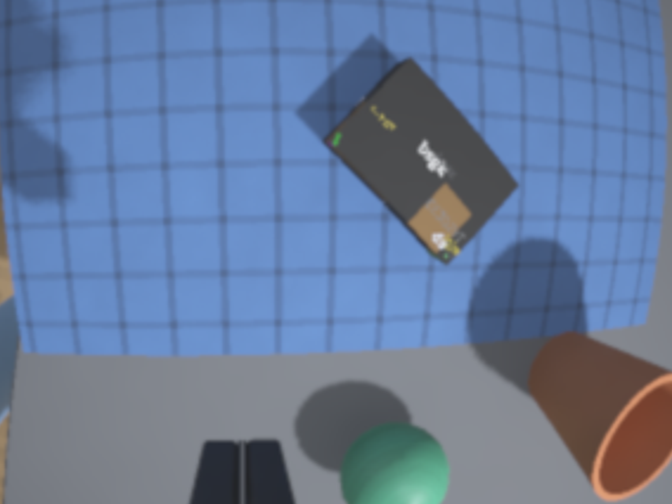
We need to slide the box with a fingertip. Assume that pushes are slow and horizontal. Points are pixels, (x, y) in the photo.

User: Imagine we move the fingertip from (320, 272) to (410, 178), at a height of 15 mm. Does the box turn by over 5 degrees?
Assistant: No.
